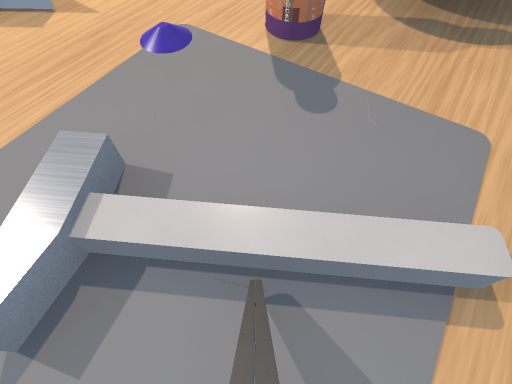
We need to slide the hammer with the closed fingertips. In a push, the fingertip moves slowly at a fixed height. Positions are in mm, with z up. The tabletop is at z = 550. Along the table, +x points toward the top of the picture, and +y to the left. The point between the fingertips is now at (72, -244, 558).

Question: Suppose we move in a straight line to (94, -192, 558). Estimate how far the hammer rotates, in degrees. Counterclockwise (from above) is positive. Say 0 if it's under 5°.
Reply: 9

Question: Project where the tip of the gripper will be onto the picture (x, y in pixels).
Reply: (149, 239)
